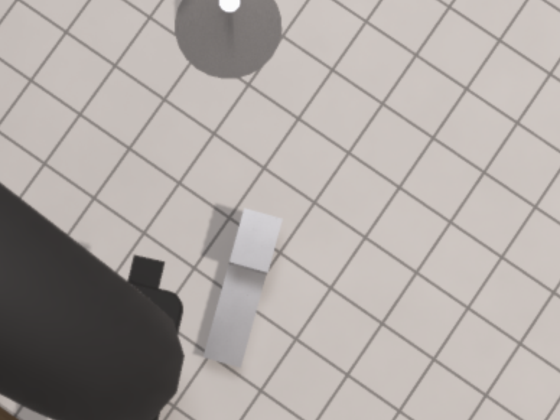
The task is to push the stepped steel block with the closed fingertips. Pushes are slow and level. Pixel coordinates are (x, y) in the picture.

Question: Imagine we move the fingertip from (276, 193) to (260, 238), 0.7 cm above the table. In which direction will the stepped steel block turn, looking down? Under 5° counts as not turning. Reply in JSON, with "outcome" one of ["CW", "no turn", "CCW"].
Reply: {"outcome": "no turn"}
